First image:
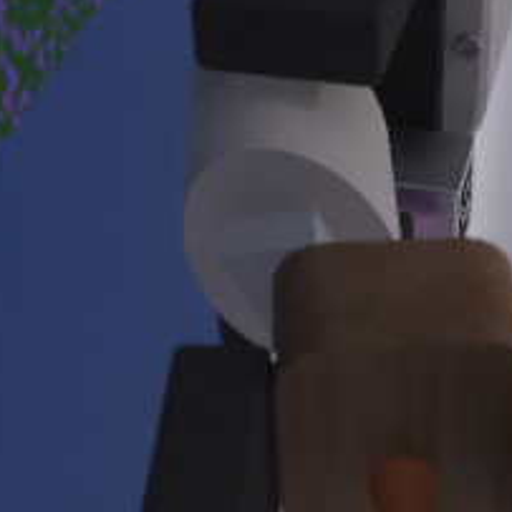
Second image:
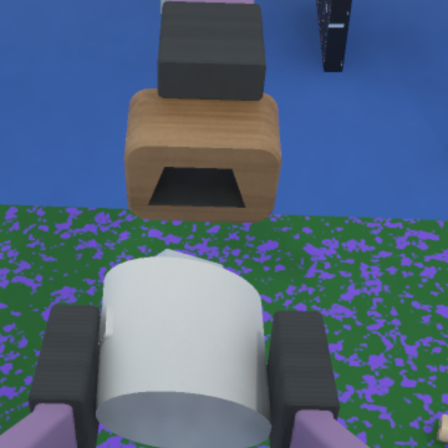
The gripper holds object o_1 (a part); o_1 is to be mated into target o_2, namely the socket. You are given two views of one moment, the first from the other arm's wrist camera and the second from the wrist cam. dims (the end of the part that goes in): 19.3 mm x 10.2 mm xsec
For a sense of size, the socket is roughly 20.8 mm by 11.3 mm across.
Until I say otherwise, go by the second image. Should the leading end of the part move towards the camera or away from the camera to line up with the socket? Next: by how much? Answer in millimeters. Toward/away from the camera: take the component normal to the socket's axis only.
8.6 mm towards

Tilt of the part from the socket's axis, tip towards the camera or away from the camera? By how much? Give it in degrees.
0°

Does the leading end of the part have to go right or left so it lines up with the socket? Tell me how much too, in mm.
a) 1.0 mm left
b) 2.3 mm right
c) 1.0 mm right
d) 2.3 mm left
b

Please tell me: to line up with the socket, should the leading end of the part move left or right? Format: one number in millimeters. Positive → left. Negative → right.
-2.3

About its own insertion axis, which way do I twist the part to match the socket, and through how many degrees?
Counterclockwise, through 25 degrees.

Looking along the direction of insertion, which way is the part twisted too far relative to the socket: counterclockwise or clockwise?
clockwise
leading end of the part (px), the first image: [298, 300]
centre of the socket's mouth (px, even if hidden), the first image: [389, 369]
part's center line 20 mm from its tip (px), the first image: [294, 192]
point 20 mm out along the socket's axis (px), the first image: [375, 252]
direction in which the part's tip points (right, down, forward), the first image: [0.08, 0.67, -0.74]
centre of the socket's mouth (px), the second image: [197, 187]
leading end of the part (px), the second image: [184, 270]
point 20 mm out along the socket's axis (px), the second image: [196, 264]
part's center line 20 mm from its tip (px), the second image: [185, 354]
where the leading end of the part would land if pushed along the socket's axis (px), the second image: [185, 215]
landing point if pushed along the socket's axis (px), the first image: [303, 391]

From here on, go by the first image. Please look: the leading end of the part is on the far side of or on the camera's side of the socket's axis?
far side

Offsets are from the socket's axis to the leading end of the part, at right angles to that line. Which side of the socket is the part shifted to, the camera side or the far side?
The far side, 1.9 mm.
